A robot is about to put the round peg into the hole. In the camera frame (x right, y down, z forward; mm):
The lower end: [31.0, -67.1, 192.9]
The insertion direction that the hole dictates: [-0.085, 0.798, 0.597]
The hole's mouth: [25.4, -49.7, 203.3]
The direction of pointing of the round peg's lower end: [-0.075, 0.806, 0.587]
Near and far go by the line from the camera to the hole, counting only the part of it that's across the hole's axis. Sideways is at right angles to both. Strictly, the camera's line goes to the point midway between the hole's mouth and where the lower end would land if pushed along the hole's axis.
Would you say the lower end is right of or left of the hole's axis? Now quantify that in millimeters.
Right, 3 mm
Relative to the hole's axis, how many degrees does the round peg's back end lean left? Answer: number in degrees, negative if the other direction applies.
1
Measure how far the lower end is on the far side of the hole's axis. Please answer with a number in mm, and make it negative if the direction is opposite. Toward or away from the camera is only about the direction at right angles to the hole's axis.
3
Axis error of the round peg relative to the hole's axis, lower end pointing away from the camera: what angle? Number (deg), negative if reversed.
-1
